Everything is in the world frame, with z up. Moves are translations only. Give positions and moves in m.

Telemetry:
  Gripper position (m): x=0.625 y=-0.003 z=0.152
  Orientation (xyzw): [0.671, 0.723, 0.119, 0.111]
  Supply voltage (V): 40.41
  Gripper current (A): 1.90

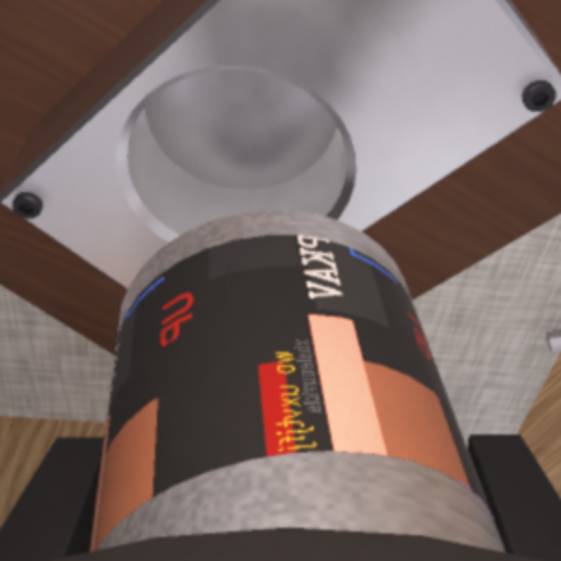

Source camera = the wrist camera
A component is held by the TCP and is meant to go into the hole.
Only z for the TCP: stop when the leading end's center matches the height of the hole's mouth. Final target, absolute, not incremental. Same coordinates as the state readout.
x=0.625 y=-0.003 z=0.107

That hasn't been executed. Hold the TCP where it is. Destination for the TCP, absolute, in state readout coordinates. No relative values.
x=0.625 y=-0.003 z=0.152
